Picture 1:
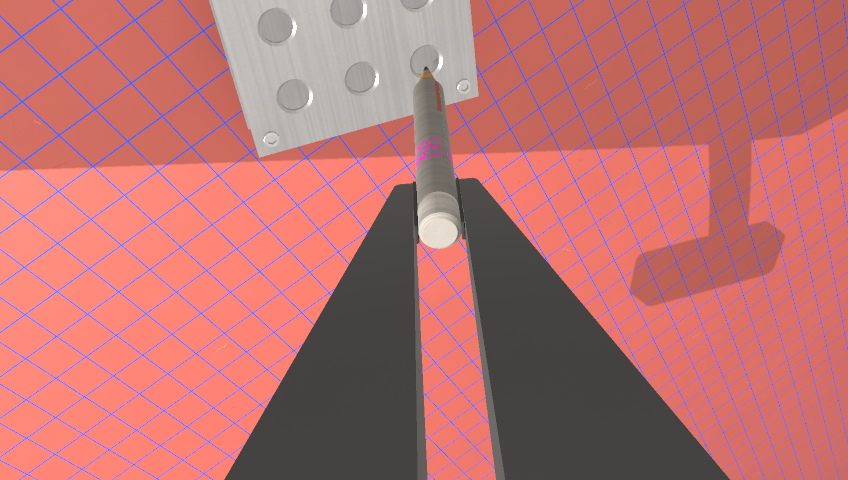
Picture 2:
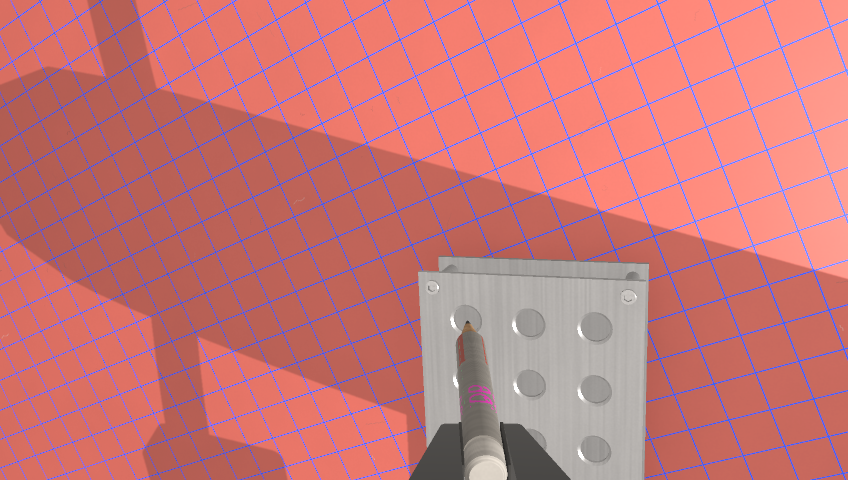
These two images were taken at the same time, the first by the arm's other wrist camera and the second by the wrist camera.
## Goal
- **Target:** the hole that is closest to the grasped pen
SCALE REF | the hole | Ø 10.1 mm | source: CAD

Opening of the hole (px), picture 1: (426, 62)
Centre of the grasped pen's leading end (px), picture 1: (426, 67)
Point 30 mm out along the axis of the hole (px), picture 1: (460, 93)
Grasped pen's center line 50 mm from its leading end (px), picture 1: (431, 132)
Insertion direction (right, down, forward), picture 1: [-0.36, -0.52, 0.78]
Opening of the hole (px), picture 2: (466, 320)
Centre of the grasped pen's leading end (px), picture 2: (467, 321)
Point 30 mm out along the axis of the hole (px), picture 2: (440, 349)
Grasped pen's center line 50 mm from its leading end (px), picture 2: (474, 380)
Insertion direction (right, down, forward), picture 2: [0.31, -0.22, 0.92]
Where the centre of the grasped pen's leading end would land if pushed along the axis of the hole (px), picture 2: (469, 319)
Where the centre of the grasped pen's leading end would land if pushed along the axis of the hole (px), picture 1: (422, 64)
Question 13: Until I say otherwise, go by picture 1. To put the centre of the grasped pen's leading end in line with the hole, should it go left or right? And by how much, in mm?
Right, 1 mm
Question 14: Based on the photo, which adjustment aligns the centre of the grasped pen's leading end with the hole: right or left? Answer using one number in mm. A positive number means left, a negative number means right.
-1
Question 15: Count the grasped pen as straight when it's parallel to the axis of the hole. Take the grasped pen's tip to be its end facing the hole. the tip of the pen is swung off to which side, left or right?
right
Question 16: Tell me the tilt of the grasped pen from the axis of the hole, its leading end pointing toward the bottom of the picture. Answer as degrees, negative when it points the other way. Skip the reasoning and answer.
-1
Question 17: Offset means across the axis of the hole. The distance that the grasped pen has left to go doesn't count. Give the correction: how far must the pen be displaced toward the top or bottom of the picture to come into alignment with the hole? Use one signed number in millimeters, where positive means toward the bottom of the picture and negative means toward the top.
-1 mm
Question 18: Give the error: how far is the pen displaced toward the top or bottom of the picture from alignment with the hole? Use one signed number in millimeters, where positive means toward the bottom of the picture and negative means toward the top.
+1 mm
